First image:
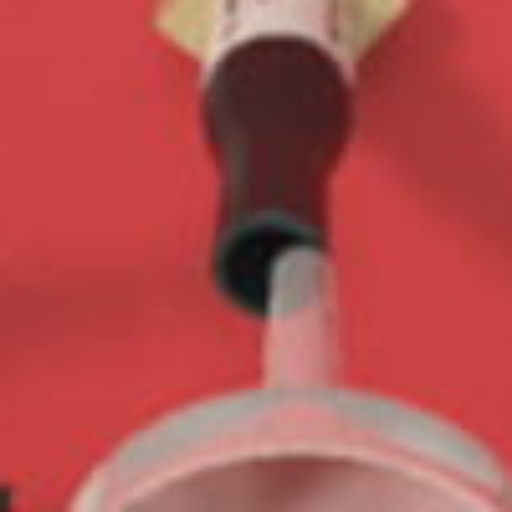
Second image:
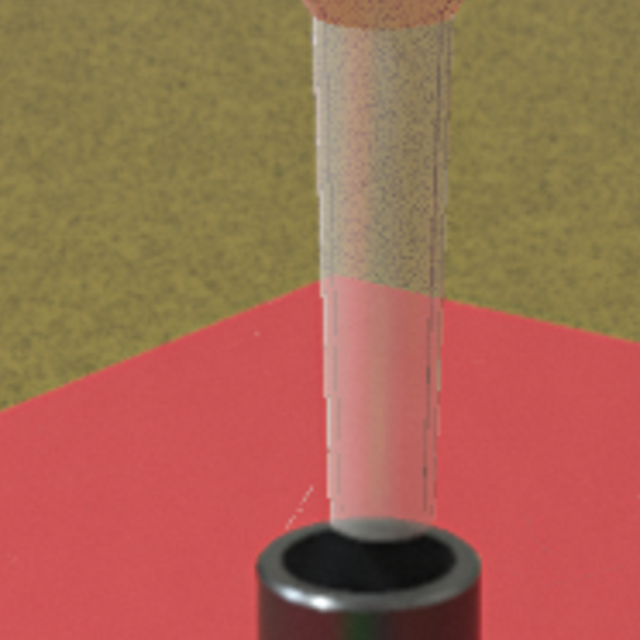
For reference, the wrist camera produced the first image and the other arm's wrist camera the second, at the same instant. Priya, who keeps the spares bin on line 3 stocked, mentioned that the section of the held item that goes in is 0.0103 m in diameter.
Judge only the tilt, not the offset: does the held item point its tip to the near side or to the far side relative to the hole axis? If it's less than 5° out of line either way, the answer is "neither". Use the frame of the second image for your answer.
neither

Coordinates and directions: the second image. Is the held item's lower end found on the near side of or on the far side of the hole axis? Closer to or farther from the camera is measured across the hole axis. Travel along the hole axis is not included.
far side

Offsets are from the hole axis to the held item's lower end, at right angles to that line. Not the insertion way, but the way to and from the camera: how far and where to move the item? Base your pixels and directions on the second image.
4.6 mm closer to the camera

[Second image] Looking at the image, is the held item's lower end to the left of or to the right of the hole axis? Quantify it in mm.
right, 1.1 mm
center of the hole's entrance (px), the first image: [270, 268]
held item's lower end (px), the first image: [303, 272]
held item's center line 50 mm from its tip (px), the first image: [302, 478]
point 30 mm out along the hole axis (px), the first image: [265, 380]
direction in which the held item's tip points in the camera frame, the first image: [0.07, -0.50, 0.87]
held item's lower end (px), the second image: [382, 519]
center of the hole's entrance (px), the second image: [368, 558]
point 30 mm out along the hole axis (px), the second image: [368, 178]
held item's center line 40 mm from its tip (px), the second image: [383, 9]
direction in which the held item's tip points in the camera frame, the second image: [0.01, 0.92, 0.39]
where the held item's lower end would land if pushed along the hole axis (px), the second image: [382, 535]
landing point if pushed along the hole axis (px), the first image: [303, 268]
